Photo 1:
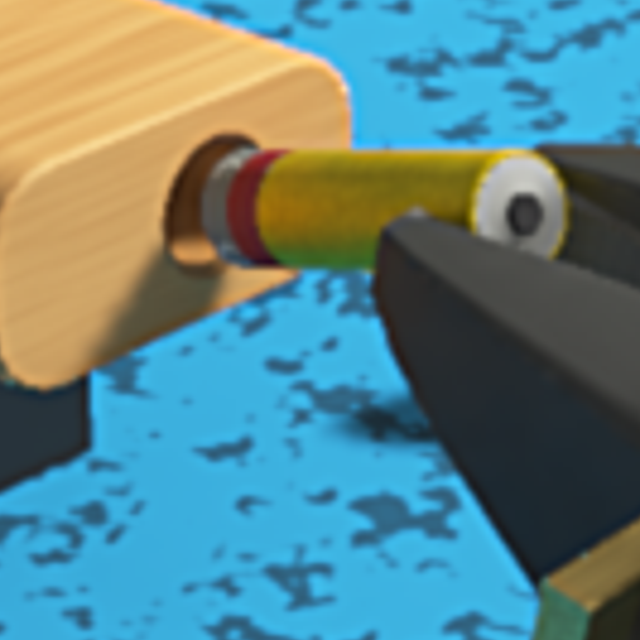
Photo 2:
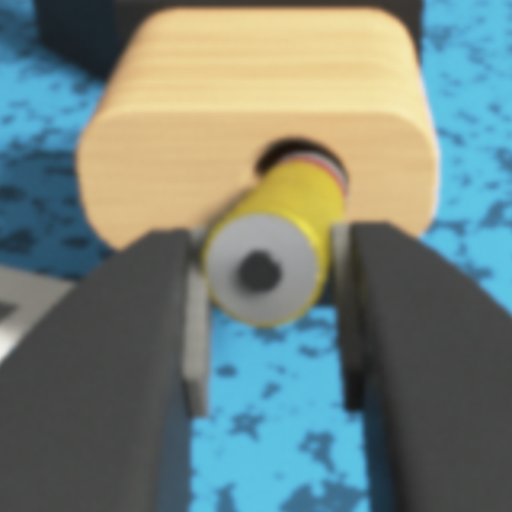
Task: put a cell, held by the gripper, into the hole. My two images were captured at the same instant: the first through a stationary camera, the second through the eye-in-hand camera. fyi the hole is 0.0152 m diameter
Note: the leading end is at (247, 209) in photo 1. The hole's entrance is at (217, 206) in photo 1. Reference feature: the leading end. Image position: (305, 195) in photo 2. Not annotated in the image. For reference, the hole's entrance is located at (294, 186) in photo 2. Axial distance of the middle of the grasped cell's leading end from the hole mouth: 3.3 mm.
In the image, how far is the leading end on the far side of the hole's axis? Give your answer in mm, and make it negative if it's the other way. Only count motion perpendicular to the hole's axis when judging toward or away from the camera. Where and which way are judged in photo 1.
1.5
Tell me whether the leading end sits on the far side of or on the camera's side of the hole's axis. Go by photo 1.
far side
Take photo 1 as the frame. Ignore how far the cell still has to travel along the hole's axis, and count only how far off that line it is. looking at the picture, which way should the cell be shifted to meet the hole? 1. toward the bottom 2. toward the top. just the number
1
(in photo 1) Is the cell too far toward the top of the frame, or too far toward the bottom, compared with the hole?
Too far toward the top
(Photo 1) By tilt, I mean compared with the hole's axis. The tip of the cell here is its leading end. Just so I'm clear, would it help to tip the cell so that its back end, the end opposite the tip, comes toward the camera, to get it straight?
No
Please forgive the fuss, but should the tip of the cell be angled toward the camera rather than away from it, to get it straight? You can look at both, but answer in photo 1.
Yes
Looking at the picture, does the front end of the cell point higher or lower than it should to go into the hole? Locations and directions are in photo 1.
lower
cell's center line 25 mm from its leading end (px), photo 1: (379, 211)
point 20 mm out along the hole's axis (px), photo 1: (337, 253)
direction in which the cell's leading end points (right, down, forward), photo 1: [-0.65, -0.10, 0.75]
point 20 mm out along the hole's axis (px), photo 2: (291, 246)
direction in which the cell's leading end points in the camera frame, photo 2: [0.08, -0.27, 0.96]
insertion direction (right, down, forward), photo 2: [0.00, -0.55, 0.84]
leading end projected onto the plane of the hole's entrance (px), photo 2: (305, 186)
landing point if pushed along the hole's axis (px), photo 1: (227, 201)
